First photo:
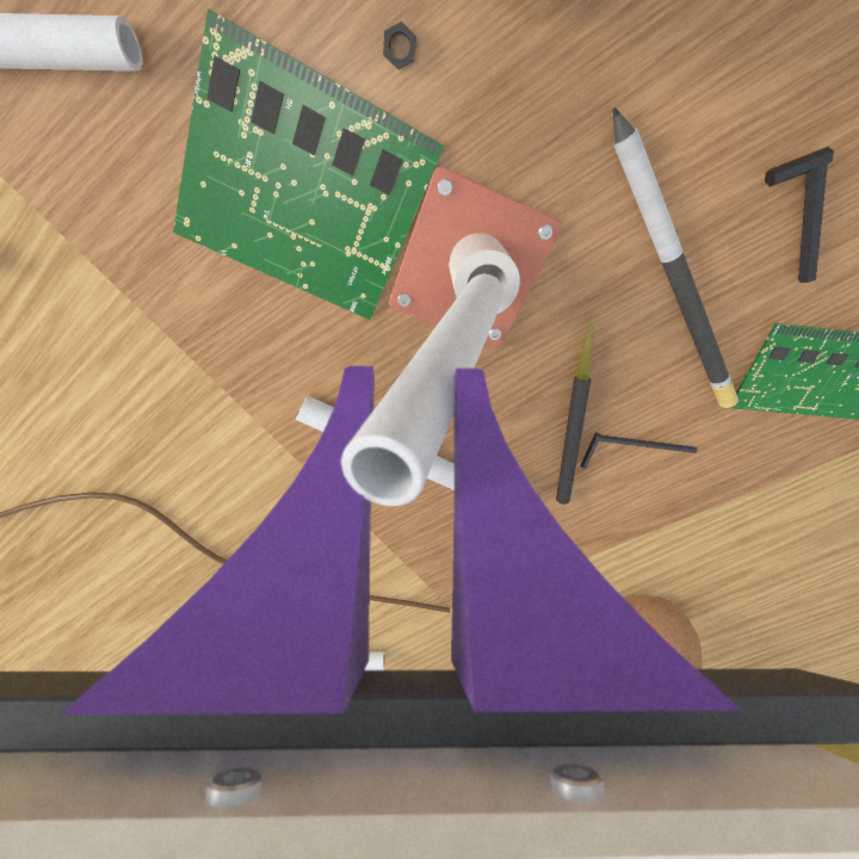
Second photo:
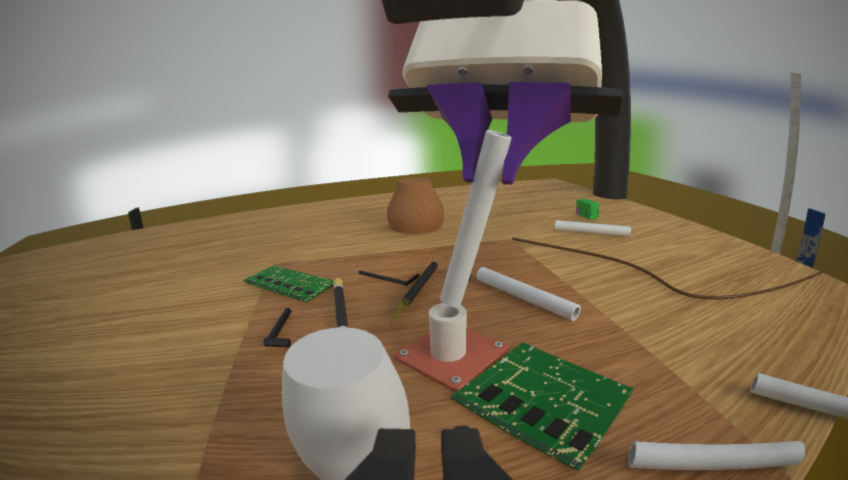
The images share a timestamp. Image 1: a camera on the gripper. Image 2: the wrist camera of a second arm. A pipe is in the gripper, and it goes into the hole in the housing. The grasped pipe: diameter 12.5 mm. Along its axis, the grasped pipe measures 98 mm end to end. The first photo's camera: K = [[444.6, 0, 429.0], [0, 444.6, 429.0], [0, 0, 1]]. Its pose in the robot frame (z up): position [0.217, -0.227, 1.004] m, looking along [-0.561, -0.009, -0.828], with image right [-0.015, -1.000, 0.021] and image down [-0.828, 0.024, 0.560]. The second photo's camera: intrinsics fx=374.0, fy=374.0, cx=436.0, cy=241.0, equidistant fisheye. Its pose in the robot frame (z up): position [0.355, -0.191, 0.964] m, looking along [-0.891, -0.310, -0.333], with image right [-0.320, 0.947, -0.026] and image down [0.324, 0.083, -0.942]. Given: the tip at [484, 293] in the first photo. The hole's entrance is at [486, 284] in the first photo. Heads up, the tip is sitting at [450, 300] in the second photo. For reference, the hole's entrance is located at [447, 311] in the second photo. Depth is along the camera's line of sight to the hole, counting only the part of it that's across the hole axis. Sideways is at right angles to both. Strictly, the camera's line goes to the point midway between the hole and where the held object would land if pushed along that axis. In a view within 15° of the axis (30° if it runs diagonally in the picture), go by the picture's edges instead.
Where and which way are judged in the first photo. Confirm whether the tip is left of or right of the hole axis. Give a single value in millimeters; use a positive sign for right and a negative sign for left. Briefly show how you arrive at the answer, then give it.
Tip at [484, 293], hole at [486, 284]
Gap along the axis ≈ 7.8 mm
Pushed straight in, it lands at [481, 286]
Its miss has a component of 5.6 px left
Scale that way ≈ 3.05 px/mm
Offset = 5.6 / 3.05 = 1.8 mm
So: -1.8
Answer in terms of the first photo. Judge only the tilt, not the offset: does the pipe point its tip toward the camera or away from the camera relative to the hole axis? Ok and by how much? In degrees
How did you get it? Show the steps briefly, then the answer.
Tip at [484, 293]
50 mm back along its center line: [451, 351]
If it were straight, that would be at [511, 360]
The difference has a component of 29.6 px toward the camera
At about 3.93 px/mm, that's 29.6 / 3.93 = 7.5 mm
Its rear end leans asin(7.5 / 50) = 9° that way, so its tip points away from the camera
So: away, 9°
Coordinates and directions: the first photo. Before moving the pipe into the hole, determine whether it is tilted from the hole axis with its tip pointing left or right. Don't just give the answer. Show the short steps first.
Tip at [484, 293]
50 mm back along its center line: [451, 351]
If it were straight, that would be at [511, 360]
The difference has a component of 50.5 px left
At about 4.39 px/mm, that's 50.5 / 4.39 = 11.5 mm
Its rear end leans asin(11.5 / 50) = 13° that way, so its tip points right
So: right
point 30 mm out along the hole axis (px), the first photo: [500, 315]
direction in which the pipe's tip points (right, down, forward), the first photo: [0.25, -0.51, 0.82]
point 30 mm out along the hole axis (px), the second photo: [446, 264]
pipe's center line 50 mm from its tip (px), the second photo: [473, 222]
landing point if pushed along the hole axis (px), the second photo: [450, 311]
